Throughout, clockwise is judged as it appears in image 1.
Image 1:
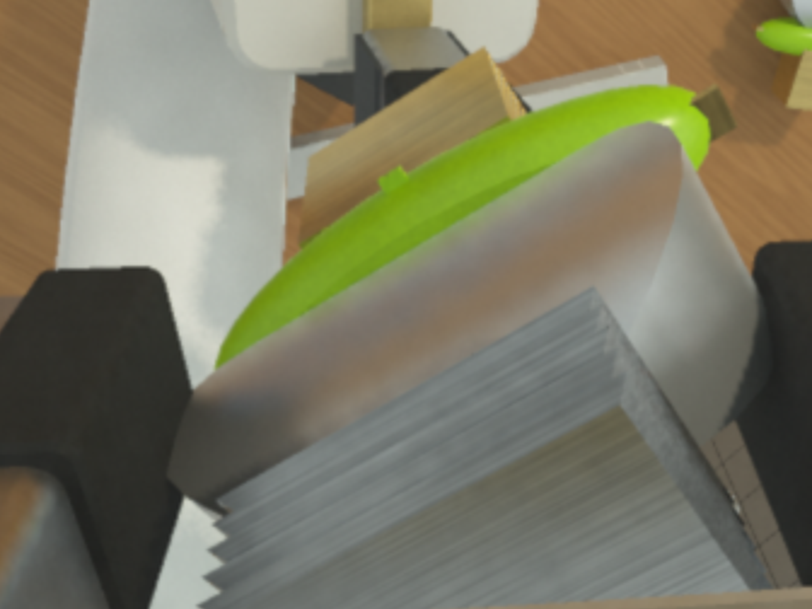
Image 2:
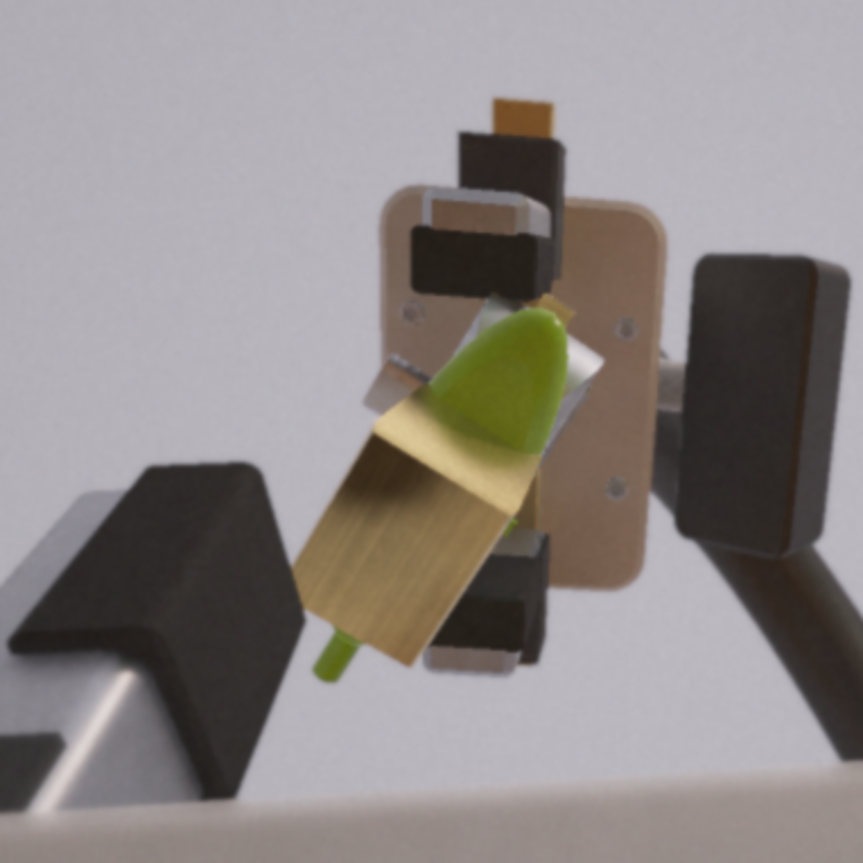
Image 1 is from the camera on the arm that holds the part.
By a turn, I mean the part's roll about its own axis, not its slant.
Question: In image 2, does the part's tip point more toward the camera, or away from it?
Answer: toward

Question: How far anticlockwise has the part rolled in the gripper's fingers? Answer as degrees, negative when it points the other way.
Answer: 30

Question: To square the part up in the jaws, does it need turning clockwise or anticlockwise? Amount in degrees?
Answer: 30° clockwise
